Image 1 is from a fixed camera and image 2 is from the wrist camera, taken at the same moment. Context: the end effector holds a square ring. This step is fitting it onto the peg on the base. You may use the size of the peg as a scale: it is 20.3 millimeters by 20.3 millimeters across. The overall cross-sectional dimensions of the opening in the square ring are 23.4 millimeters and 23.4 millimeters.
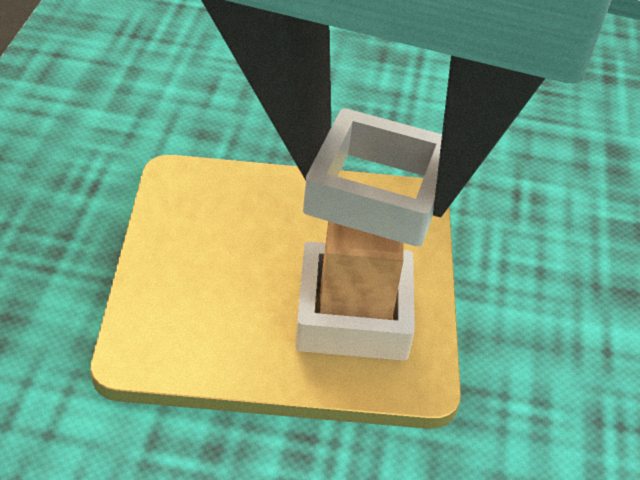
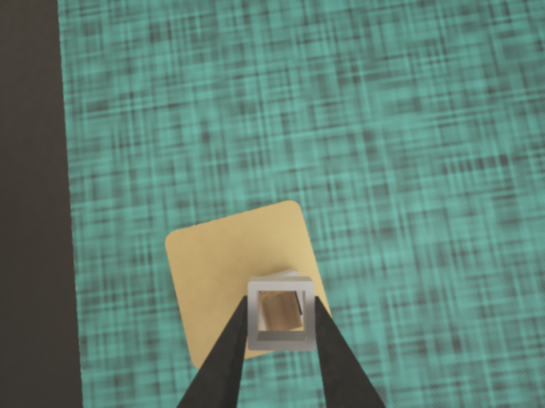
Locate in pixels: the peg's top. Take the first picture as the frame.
(366, 226)
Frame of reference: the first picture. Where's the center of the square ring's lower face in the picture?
(377, 192)
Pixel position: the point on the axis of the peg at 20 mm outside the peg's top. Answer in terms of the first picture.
(375, 170)
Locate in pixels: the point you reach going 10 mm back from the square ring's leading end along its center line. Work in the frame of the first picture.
(382, 164)
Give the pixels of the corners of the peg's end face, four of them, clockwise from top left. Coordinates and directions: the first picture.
(335, 201), (399, 207), (399, 252), (332, 246)
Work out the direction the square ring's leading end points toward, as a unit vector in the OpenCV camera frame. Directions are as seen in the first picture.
[-0.09, 0.71, 0.70]
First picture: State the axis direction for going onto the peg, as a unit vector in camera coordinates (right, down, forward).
[-0.08, 0.71, 0.70]
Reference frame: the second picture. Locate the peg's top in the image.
(280, 314)
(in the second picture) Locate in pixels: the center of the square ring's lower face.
(280, 307)
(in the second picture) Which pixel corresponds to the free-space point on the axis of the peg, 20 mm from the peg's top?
(280, 328)
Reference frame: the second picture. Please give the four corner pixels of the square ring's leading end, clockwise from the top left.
(250, 276), (310, 276), (312, 339), (250, 339)
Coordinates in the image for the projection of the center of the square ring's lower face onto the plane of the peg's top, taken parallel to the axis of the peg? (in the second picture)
(280, 303)
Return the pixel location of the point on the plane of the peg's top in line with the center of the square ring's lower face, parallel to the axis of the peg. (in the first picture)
(373, 212)
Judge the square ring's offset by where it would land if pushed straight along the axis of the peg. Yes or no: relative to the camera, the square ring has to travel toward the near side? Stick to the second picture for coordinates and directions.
No
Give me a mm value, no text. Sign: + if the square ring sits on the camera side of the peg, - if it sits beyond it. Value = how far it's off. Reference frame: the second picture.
5.9
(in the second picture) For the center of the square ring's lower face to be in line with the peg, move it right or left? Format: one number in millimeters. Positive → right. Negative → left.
-0.3
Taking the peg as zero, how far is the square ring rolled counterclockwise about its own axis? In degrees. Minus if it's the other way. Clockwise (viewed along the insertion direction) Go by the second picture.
-15
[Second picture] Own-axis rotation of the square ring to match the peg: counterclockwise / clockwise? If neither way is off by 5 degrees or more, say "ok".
counterclockwise
